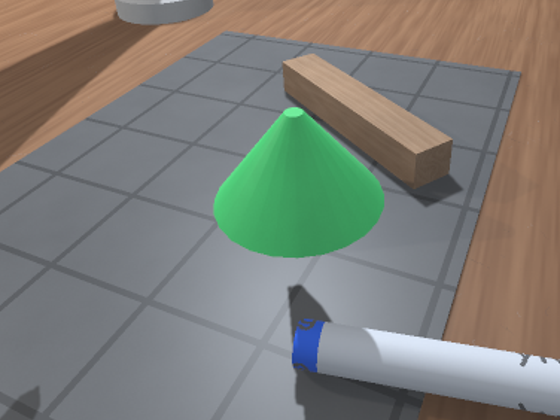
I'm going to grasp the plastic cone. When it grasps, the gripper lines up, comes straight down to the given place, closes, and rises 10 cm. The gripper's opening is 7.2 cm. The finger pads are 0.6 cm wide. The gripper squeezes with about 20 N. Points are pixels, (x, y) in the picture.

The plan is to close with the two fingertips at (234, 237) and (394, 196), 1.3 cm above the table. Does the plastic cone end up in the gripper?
No
